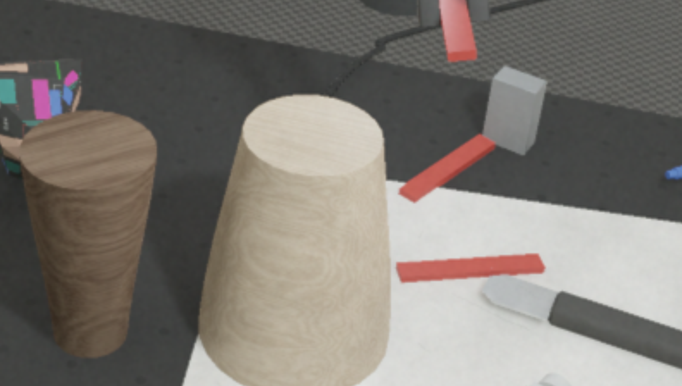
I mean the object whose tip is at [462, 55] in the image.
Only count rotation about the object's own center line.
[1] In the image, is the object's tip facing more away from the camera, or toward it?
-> Toward
